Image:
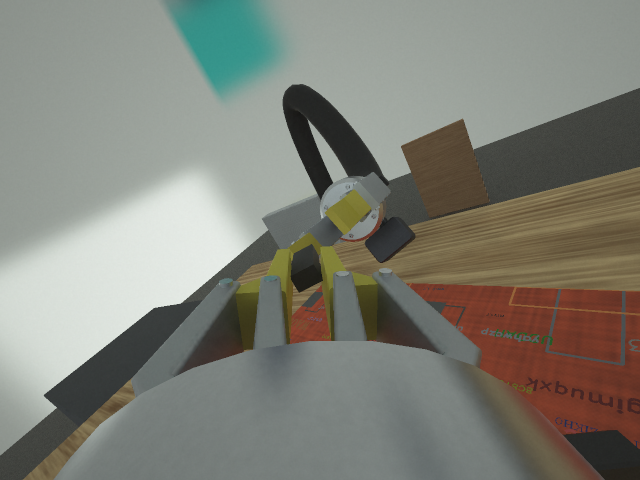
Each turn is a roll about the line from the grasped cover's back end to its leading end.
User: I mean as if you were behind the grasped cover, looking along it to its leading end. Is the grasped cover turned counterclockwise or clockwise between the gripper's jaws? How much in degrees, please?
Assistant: Counterclockwise, 25 deg
